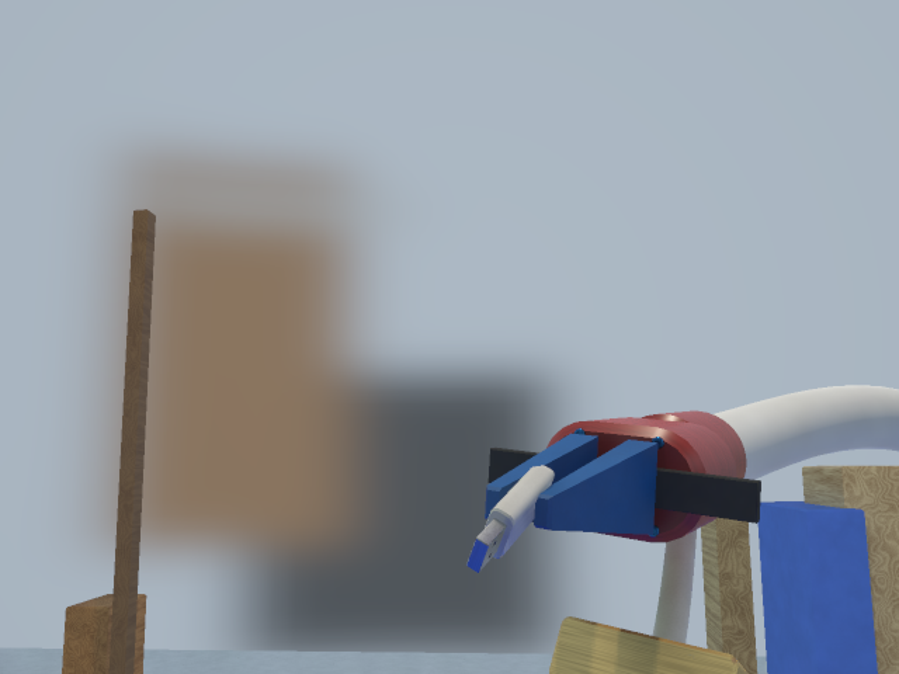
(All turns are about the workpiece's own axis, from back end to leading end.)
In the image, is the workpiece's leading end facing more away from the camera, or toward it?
toward

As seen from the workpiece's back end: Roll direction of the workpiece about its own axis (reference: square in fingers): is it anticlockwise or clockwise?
anticlockwise
